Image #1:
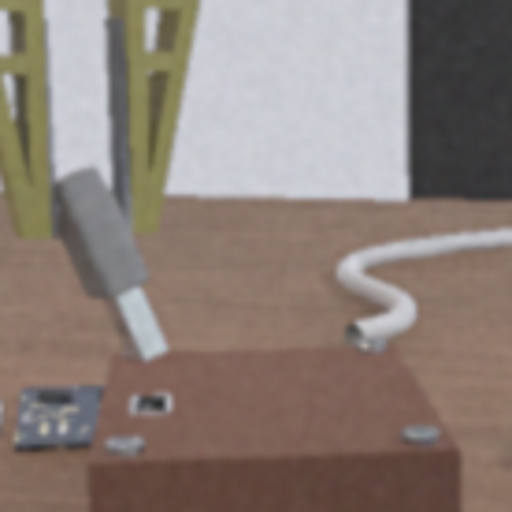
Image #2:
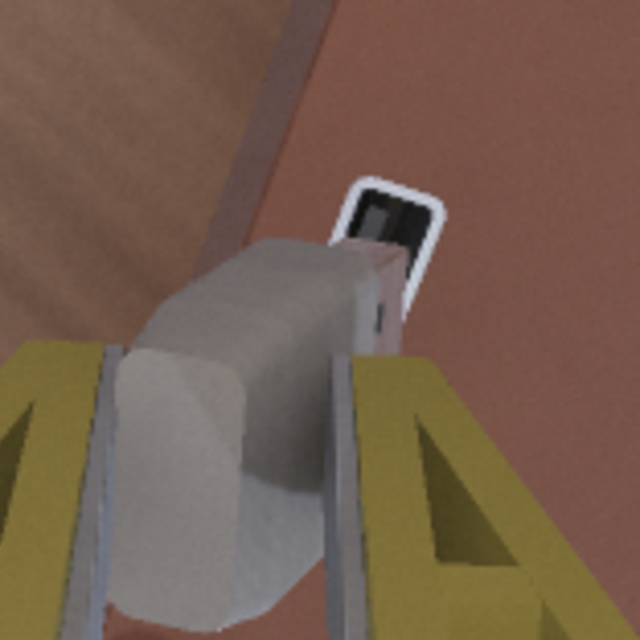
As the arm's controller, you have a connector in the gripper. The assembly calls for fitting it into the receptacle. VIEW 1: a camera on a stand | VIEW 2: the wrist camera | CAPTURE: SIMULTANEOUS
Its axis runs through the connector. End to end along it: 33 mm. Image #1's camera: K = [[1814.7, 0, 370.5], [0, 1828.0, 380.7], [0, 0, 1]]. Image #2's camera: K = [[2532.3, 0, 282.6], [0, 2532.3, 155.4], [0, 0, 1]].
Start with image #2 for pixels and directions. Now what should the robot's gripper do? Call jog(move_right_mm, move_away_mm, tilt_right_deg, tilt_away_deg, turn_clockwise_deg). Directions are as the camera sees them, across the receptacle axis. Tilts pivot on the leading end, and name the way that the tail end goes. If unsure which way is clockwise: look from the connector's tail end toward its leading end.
jog(0.2, 0.1, 19, 10, 17)
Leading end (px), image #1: (148, 354)
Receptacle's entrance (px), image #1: (151, 404)
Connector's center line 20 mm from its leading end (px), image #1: (99, 245)
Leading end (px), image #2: (368, 330)
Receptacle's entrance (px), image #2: (367, 280)
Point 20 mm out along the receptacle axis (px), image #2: (378, 411)
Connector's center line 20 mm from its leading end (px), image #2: (258, 421)
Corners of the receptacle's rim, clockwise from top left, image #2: (363, 184), (436, 209), (371, 372), (299, 349)
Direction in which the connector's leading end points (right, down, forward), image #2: [0.34, -0.20, 0.92]
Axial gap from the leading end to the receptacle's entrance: 8.5 mm
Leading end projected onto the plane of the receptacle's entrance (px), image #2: (364, 278)
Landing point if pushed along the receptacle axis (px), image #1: (150, 404)

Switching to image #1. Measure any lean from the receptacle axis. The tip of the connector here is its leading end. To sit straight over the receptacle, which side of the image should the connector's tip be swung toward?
Left

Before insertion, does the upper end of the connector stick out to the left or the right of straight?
left
